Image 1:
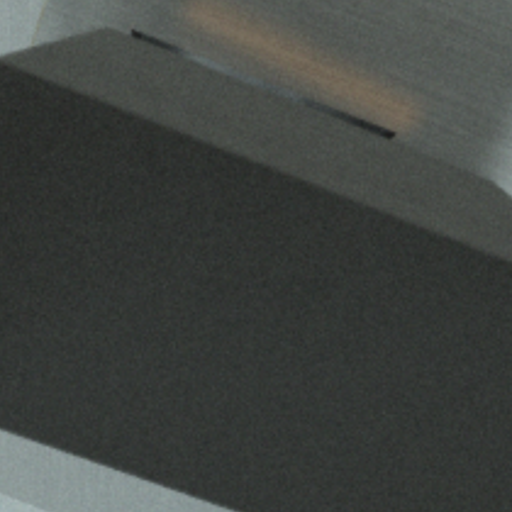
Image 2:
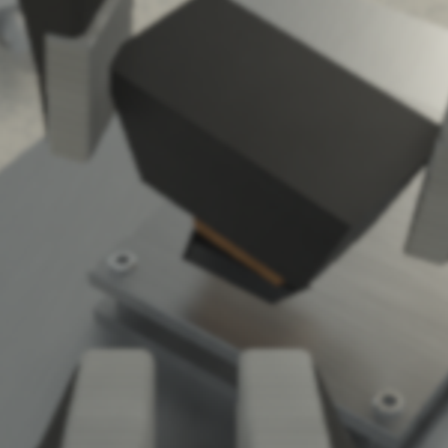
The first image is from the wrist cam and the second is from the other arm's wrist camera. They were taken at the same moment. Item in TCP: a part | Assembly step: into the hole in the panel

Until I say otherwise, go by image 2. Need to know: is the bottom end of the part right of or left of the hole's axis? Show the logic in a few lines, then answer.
Leading end at (247,244), hole at (238,268)
Gap along the axis ≈ 8.5 mm
Pushed straight in, it lands at (247,273)
Its miss has a component of 8.7 px right
Scale that way ≈ 4.65 px/mm
Offset = 8.7 / 4.65 = 1.9 mm
=> Right
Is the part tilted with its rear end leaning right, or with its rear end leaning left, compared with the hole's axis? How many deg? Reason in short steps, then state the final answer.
Leading end at (247,244)
30 mm back along its center line: (266,139)
If it were straight, that would be at (248,129)
The difference has a component of 17.8 px right
At about 5.3 px/mm, that's 17.8 / 5.3 = 3.4 mm
Its rear end leans asin(3.4 / 30) = 7° that way, so its leading end points left
=> Right, 7°
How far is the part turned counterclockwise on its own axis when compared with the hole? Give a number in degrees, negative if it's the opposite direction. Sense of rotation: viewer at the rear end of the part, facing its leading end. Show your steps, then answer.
Across its leading end, its midline runs from (196,209) to (301,281)
Matched to the hole, that would run from (193,211) to (303,279)
So it's rolled about 3° clockwise
=> -3
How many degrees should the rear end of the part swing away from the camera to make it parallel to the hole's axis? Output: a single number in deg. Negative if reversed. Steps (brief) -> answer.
Leading end at (247,244)
30 mm back along its center line: (266,139)
If it were straight, that would be at (248,129)
The difference has a component of 8.5 px toward the camera
At about 3.33 px/mm, that's 8.5 / 3.33 = 2.6 mm
Its rear end leans asin(2.6 / 30) = 5° that way, so its leading end points away from the camera
=> 5
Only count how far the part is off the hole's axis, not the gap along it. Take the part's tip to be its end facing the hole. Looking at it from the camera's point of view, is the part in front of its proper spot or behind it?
front
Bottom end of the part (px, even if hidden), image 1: (259,152)
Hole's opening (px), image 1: (250,118)
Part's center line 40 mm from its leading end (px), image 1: (259,347)
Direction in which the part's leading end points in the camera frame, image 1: [0.00, -0.41, 0.91]
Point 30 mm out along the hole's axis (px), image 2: (239,160)
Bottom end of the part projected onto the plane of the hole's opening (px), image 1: (269,126)
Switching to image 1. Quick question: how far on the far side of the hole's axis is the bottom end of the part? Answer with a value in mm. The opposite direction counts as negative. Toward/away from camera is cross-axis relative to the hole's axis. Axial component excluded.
0.1
